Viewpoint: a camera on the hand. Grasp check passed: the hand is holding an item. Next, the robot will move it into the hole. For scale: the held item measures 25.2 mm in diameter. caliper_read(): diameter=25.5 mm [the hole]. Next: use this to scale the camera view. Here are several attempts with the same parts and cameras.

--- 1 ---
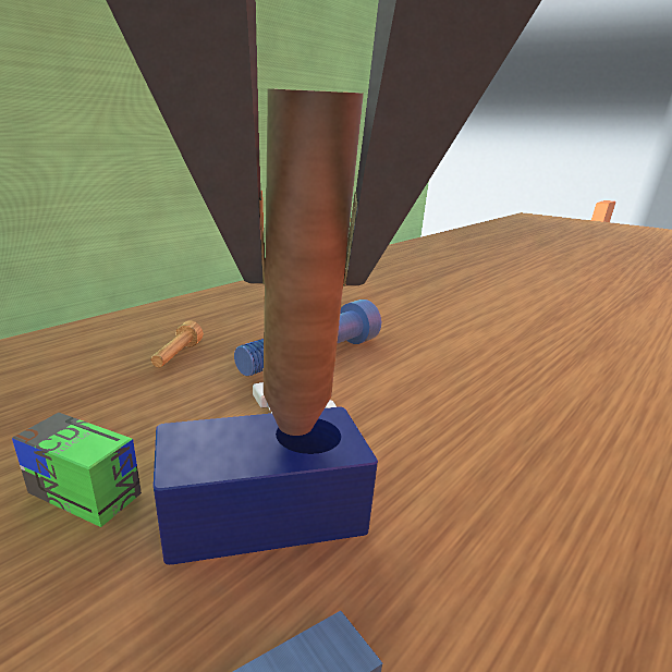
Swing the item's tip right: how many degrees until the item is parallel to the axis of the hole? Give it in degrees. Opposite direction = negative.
1

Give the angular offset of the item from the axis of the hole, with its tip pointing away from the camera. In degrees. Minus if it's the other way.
4
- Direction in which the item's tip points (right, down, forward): [-0.04, 0.85, 0.52]

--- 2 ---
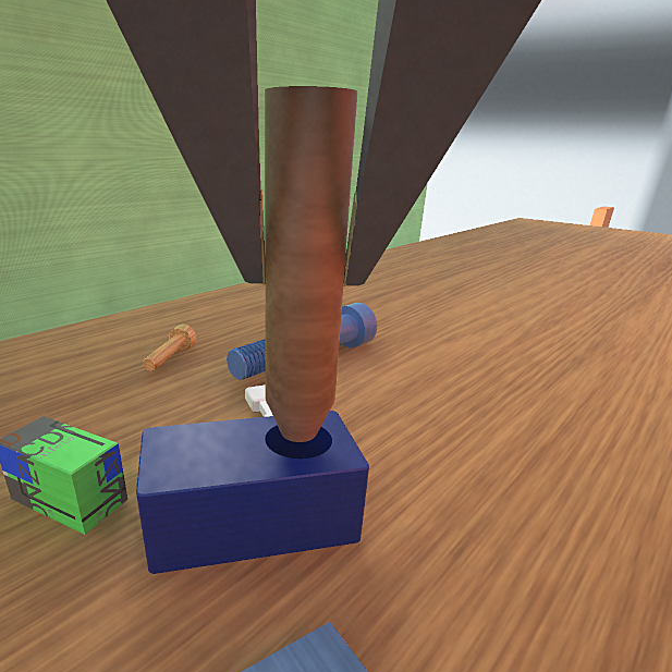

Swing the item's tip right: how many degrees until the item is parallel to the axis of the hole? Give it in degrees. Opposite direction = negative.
0

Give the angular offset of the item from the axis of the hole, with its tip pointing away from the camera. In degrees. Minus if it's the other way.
0
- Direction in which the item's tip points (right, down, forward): [-0.02, 0.89, 0.45]

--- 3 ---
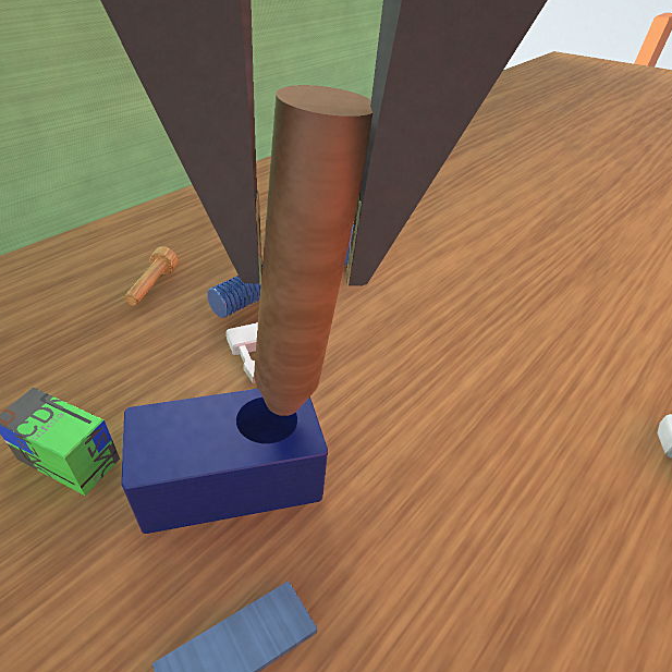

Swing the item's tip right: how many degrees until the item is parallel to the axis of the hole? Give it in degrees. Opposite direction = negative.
6

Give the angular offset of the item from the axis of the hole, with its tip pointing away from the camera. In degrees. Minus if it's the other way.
0
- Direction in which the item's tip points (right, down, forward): [-0.11, 0.71, 0.70]

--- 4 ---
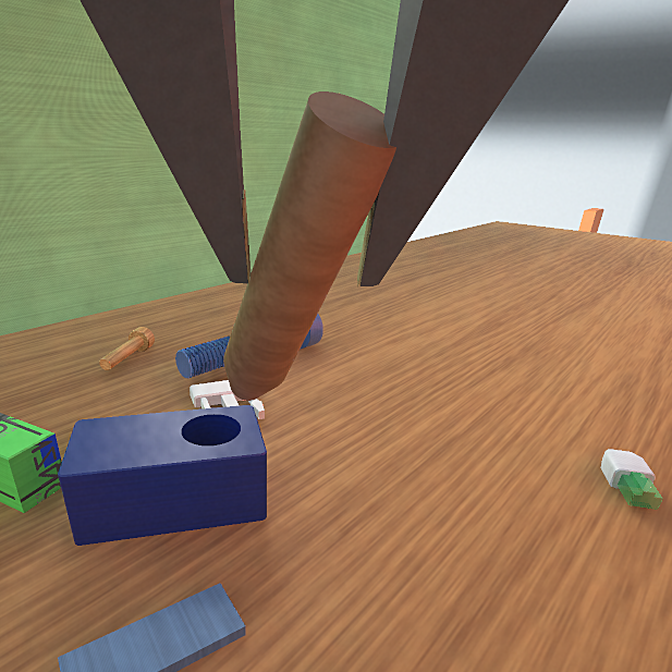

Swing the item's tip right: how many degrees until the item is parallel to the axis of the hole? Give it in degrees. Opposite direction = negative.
14

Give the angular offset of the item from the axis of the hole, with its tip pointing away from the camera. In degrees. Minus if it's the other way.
26
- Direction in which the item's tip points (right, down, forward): [-0.31, 0.60, 0.74]
